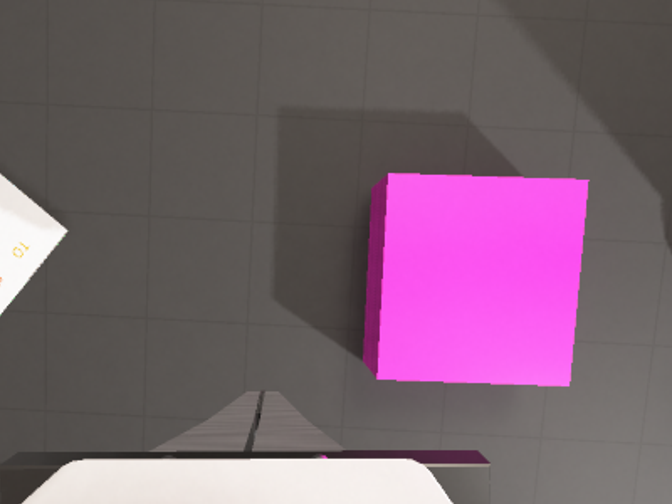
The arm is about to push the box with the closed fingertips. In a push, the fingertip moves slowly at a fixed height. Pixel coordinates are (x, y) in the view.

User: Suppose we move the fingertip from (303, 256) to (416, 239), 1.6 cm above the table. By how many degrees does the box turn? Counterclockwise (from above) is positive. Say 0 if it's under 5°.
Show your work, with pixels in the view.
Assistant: In the view, it goes mostly right.
The center of mass is at (463, 280).
The push's line passes above the center of mass.
Pushing right, above the center of mass, turns it clockwise.
Answer: -14
